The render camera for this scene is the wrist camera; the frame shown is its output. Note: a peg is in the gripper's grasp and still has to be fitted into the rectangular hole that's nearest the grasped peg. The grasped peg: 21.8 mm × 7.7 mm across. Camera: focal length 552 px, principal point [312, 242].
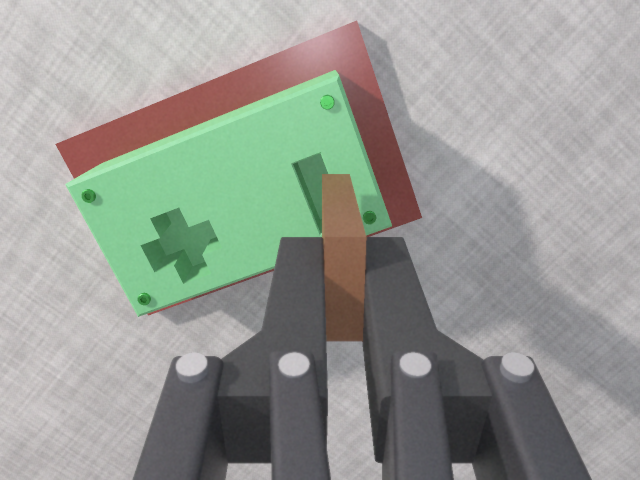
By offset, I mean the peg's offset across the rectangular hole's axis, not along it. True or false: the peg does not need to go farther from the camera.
True
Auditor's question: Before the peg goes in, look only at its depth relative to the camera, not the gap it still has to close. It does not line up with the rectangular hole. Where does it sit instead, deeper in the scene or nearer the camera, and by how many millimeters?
Deeper in the scene, 3.7 mm
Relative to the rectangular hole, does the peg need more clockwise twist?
No.
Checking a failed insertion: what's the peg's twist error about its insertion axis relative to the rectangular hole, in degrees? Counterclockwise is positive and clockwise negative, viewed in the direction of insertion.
-21.0°
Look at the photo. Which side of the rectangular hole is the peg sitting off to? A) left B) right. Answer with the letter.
B
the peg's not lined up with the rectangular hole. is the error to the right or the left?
to the right
